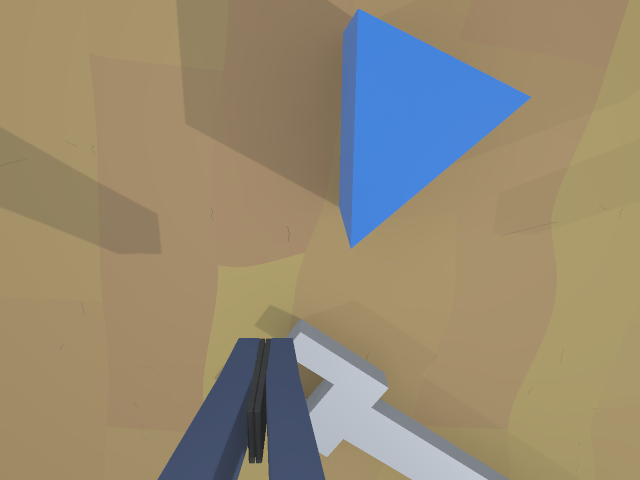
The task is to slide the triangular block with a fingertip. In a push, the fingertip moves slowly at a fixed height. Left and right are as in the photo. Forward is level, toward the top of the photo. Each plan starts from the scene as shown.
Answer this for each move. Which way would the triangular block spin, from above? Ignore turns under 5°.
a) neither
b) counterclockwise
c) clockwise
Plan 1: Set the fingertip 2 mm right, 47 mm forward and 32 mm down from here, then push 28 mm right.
b
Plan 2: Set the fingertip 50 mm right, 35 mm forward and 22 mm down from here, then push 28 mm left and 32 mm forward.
c
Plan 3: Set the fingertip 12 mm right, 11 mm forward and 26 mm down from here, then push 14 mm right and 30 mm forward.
a
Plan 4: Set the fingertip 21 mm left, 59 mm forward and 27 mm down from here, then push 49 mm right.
a
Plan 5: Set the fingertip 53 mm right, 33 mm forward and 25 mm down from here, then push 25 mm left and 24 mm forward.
c
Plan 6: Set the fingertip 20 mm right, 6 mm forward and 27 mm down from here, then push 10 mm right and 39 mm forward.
c
